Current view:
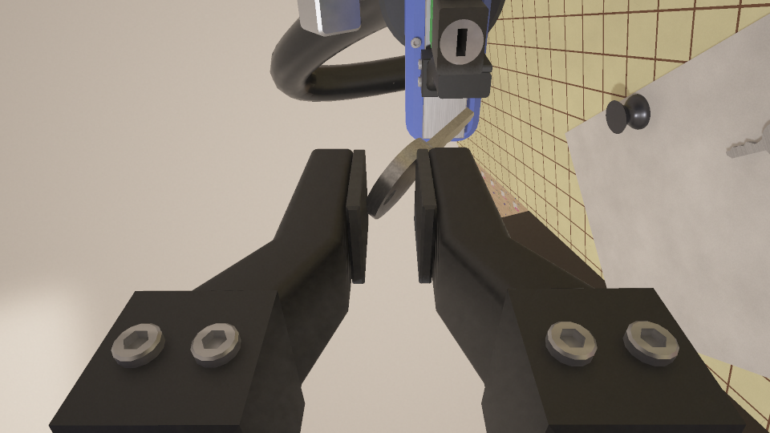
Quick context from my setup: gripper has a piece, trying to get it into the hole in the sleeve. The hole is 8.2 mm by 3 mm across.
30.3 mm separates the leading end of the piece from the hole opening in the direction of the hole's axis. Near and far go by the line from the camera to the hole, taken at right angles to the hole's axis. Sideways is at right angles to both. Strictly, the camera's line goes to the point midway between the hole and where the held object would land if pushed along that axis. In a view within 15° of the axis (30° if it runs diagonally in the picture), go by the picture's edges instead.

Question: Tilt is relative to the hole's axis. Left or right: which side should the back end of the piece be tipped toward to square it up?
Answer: Right

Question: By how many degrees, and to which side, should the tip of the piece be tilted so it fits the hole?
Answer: 30° to the left

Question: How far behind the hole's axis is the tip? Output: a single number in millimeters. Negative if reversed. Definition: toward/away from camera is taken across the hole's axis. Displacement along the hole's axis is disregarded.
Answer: 9.6

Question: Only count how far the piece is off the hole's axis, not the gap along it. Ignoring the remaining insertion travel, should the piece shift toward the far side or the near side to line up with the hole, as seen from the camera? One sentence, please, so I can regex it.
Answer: It should shift toward the near side.

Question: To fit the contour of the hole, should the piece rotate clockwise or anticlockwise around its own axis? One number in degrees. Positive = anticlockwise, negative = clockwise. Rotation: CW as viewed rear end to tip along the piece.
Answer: 25

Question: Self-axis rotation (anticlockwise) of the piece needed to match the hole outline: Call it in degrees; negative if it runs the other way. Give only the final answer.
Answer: 25

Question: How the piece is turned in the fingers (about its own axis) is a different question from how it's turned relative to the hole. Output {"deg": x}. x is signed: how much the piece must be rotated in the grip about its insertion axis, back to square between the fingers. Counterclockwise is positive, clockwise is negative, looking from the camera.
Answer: {"deg": 24}

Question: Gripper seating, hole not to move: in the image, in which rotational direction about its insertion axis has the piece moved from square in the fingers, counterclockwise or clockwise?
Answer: Clockwise

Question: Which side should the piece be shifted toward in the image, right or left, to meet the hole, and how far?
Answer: Right, 5.3 mm

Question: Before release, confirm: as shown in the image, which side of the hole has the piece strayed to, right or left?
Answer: Left
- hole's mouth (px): (461, 42)
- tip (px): (468, 115)
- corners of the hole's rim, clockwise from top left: (457, 28), (467, 28), (465, 56), (455, 56)
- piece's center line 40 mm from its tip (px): (386, 190)
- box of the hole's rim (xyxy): [455, 28, 467, 56]
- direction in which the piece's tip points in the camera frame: [0.56, -0.54, 0.63]
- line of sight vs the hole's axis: 17°
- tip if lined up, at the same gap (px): (476, 75)
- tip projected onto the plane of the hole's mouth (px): (456, 77)
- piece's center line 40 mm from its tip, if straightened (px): (496, 200)
